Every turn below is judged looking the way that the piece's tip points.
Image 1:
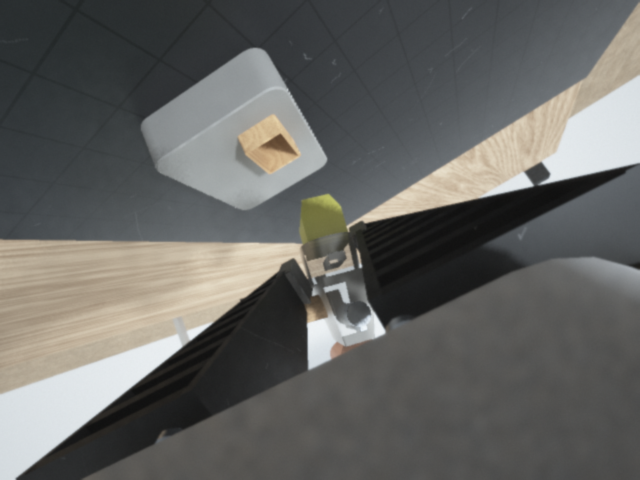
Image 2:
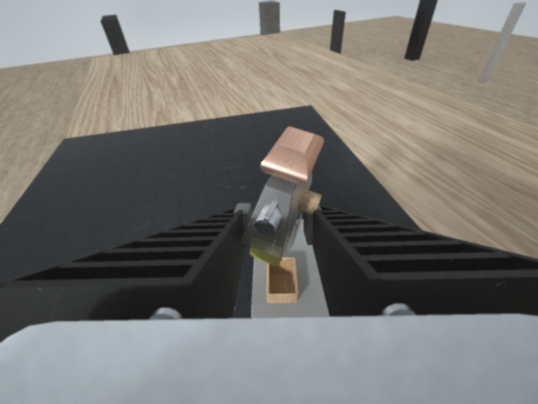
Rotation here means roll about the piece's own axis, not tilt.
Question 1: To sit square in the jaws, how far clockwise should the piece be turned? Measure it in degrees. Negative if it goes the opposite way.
-20
